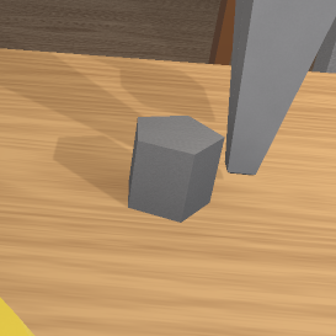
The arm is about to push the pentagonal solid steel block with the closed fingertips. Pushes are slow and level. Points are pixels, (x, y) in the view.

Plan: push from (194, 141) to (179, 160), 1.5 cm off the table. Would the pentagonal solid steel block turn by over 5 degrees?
No
